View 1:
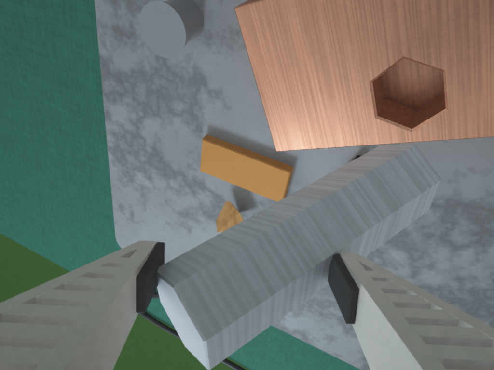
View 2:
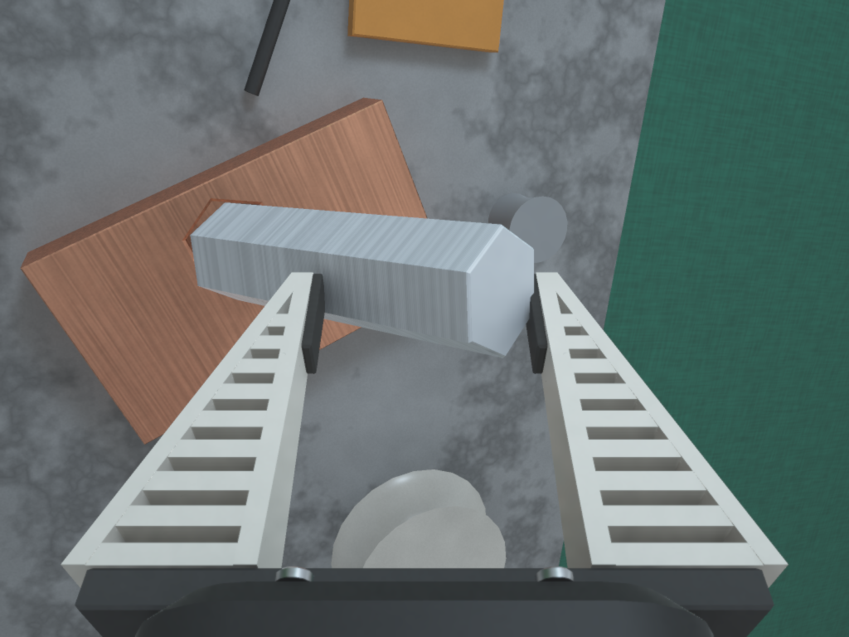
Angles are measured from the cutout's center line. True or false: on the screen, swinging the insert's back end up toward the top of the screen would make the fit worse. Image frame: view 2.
True
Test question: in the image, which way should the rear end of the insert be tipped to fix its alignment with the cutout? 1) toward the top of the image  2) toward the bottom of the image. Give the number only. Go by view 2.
2
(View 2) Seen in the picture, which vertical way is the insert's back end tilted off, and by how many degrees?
Up, 4°
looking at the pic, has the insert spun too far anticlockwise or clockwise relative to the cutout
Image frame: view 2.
clockwise
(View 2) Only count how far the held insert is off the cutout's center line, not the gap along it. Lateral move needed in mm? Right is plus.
7.1 mm
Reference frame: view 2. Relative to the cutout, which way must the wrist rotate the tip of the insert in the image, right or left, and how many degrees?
Right, 28 degrees
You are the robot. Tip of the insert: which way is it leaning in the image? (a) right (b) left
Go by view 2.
b
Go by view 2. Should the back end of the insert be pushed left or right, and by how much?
Left, 28°
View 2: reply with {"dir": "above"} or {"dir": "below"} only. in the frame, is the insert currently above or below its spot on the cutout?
{"dir": "above"}
